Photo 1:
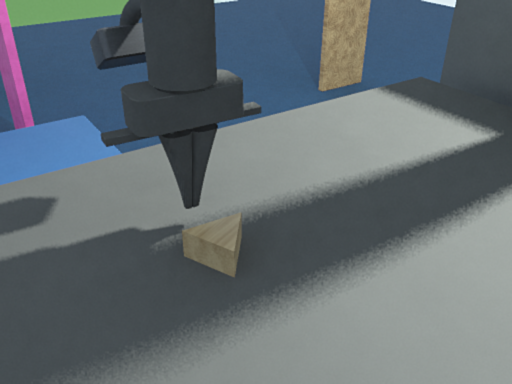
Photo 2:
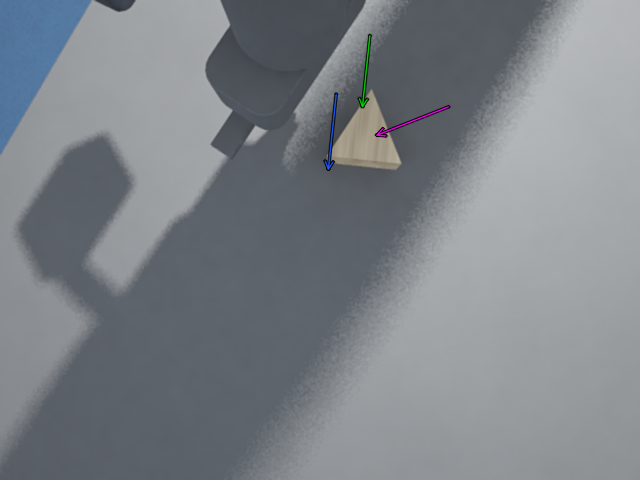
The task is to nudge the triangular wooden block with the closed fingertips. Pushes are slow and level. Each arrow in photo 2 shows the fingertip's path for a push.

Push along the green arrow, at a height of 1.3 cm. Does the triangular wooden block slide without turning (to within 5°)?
No.
